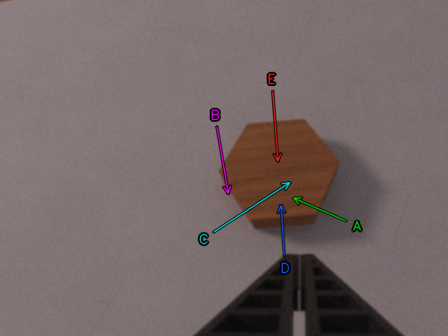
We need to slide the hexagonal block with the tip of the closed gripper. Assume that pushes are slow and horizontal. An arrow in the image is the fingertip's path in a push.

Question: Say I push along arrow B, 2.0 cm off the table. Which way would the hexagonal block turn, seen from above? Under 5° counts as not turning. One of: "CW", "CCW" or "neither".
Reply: CCW
